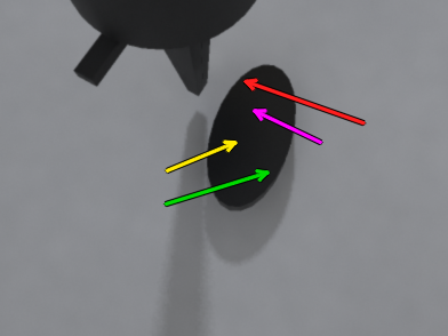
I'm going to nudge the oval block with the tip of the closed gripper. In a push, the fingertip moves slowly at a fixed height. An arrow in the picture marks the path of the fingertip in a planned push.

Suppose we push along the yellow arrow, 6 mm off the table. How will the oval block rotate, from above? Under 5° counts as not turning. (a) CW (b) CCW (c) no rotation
c
